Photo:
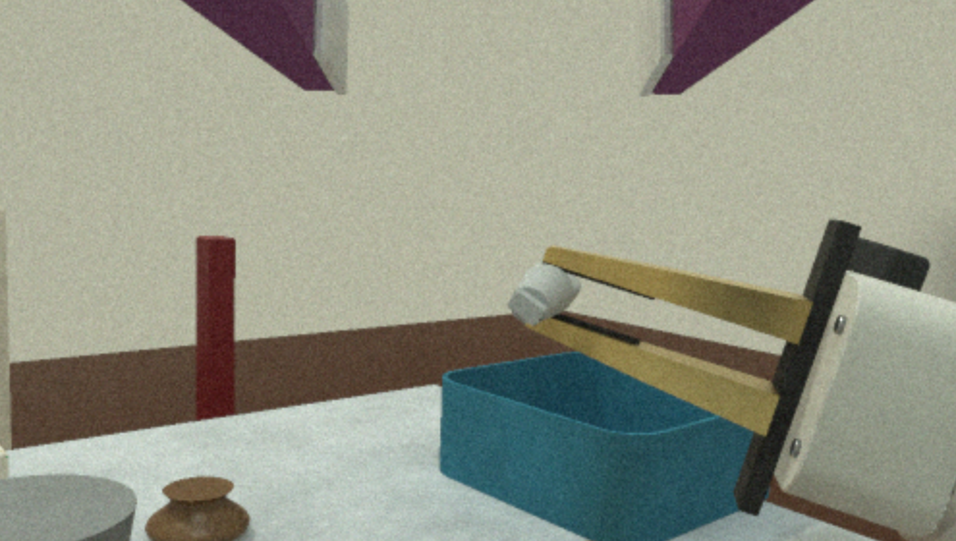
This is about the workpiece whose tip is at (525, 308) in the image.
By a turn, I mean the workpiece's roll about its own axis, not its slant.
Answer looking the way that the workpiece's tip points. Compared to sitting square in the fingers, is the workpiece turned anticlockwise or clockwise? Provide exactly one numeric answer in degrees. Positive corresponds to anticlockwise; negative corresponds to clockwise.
18
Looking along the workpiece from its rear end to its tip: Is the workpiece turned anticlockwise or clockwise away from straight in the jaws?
anticlockwise
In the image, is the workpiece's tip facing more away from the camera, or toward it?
toward
